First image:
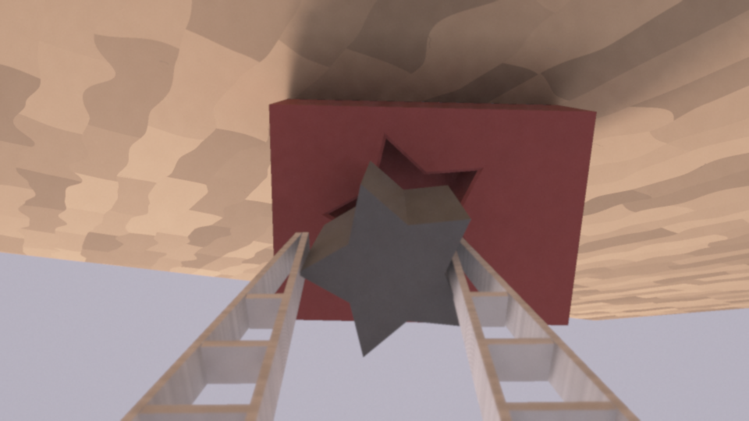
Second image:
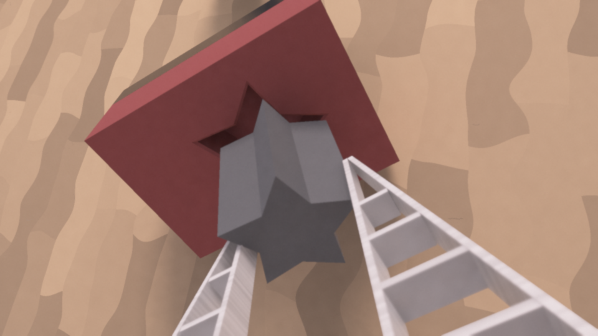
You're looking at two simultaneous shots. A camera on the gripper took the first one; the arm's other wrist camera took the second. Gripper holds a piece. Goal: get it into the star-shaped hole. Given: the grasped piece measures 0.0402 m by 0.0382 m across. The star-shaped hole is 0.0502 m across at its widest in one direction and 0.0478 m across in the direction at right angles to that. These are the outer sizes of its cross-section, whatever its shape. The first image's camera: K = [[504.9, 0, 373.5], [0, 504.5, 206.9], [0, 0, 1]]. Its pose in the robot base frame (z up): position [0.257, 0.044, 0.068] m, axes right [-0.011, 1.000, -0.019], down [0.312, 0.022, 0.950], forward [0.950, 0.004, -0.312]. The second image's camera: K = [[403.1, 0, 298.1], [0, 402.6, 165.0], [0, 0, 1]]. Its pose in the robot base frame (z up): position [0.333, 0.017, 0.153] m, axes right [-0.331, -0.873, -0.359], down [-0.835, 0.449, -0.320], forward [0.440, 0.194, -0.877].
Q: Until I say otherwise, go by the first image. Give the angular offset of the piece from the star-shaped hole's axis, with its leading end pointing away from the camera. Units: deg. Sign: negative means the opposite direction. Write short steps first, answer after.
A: Leading end at [391, 224]
30 mm back along its center line: [391, 252]
If it were straight, that would be at [395, 259]
The difference has a component of 7.4 px towards the camera
At about 3.72 px/mm, that's 7.4 / 3.72 = 2.0 mm
Its tail end leans asin(2.0 / 30) = 4° that way, so its leading end points away from the camera
Answer: 4

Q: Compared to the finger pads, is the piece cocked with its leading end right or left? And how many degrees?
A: 2° right

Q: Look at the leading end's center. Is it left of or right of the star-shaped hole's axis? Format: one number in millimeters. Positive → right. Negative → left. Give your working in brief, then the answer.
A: Leading end at [391, 224], star-shaped hole at [409, 216]
Gap along the axis ≈ 7.6 mm
Pushed straight in, it lands at [391, 218]
Its miss has a component of 18.0 px left
Scale that way ≈ 3.08 px/mm
Offset = 18.0 / 3.08 = 5.8 mm
Answer: -5.8

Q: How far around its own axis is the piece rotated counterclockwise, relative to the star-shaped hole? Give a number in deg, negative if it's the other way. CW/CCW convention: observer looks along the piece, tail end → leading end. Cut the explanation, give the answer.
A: 2

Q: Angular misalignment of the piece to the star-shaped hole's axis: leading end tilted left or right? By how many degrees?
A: 1° right
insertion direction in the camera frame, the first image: [0.00, -0.26, 0.97]
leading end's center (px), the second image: [277, 148]
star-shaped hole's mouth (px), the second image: [265, 147]
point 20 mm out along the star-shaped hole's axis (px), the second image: [265, 174]
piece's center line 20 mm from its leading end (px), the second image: [283, 179]
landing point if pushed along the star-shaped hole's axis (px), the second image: [276, 139]
